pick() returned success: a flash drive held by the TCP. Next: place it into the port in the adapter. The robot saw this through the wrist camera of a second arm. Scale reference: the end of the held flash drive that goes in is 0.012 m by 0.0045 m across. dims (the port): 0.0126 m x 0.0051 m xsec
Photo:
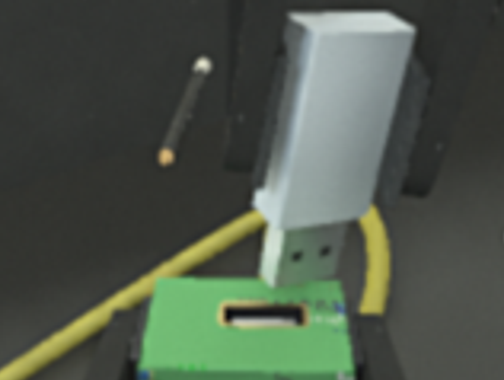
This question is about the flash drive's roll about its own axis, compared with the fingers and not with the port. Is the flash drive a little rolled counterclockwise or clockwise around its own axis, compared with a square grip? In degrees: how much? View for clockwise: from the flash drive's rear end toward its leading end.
counterclockwise, 29°
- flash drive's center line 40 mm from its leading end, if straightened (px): (311, 31)
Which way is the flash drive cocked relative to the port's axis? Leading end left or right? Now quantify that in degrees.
left, 8°
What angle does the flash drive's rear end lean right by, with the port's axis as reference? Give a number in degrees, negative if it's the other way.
+8
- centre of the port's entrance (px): (264, 314)
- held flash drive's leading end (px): (297, 275)
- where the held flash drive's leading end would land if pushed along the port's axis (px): (296, 286)
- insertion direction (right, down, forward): [-0.02, 0.85, 0.52]
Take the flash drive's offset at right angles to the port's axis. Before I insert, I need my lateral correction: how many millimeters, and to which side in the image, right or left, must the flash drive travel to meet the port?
5.0 mm, left
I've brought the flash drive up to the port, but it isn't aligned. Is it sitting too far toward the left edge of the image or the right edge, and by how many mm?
The right edge, 5.0 mm
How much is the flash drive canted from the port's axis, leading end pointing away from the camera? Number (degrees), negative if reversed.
+1
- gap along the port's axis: 2.1 mm
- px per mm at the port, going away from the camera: 3.8
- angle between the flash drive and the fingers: 0°
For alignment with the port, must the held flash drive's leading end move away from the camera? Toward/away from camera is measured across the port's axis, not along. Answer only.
no
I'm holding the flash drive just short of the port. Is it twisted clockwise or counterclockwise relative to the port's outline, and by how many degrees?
Counterclockwise, 29 degrees.
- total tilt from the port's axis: 8°
